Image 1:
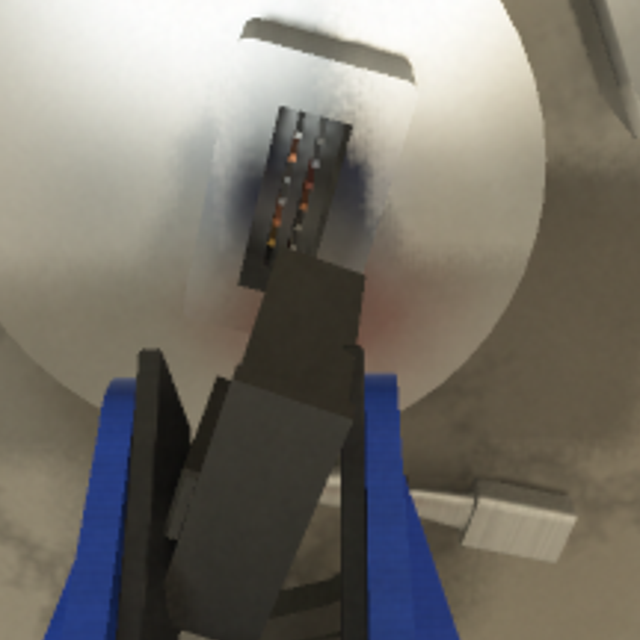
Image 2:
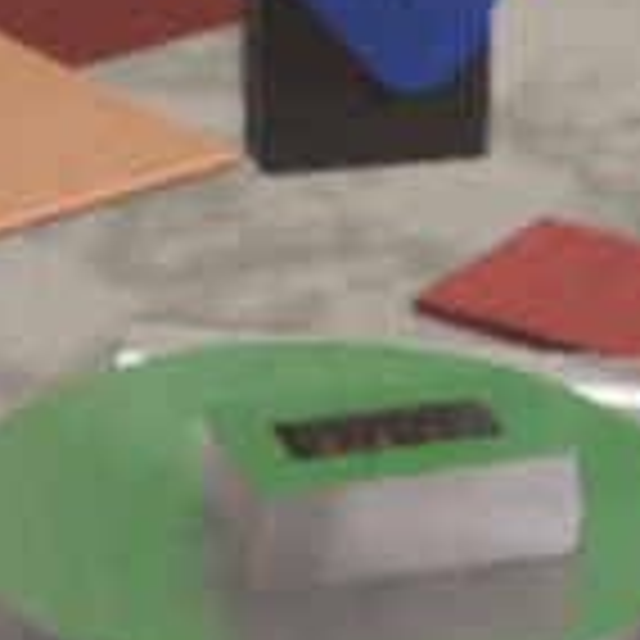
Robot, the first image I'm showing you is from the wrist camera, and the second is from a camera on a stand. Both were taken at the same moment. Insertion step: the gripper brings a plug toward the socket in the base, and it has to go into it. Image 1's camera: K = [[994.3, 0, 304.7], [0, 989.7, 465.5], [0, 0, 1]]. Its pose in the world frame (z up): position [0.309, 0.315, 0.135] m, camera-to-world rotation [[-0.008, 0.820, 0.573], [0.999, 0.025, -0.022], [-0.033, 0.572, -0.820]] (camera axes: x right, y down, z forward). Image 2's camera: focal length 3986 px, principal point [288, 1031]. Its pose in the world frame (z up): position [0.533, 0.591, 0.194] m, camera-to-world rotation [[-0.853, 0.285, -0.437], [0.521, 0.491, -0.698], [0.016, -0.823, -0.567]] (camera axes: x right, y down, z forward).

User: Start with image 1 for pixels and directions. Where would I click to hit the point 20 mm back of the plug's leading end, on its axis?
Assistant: [253, 489]
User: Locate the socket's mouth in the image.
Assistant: [292, 209]
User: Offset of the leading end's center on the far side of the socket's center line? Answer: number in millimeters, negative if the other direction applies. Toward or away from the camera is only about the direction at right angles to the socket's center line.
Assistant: 3.6
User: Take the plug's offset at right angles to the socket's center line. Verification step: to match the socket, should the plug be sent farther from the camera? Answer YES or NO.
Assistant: NO
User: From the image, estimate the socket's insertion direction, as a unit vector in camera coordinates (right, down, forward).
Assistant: [0.03, -0.57, 0.82]
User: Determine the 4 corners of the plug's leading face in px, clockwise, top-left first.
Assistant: [280, 243], [366, 273], [291, 462], [215, 437]
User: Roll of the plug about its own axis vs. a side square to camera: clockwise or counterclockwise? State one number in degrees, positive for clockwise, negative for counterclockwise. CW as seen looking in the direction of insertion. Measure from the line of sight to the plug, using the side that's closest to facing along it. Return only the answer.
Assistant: 5
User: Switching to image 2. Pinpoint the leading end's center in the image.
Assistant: [365, 155]
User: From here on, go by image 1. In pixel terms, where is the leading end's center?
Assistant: [286, 360]
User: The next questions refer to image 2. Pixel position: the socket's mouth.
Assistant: [388, 428]
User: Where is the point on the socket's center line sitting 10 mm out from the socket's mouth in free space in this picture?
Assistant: [391, 328]
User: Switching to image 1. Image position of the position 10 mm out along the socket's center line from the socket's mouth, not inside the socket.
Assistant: [288, 244]
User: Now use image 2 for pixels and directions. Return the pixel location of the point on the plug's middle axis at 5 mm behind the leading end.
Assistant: [365, 100]
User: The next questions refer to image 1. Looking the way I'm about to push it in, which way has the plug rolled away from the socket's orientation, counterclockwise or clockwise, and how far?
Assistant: Clockwise, 4°.
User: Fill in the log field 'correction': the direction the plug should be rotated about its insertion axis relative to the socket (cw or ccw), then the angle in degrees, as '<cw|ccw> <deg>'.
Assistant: ccw 4
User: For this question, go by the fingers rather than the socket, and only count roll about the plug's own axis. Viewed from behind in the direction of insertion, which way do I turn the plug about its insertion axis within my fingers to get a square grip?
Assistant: Anticlockwise
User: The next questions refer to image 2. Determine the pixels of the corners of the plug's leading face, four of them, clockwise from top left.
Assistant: [242, 152], [465, 133], [489, 159], [262, 179]
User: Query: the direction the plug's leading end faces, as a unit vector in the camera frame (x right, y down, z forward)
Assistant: [0.01, 0.86, 0.51]
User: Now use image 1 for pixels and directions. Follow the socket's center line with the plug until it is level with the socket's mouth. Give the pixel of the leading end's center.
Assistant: [298, 241]
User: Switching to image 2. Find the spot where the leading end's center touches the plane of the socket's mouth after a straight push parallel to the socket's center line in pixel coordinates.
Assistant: [357, 440]
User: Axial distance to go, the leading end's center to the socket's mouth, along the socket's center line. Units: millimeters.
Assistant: 27.5 mm
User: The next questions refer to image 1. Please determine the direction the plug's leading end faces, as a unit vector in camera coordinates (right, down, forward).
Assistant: [0.10, -0.55, 0.83]
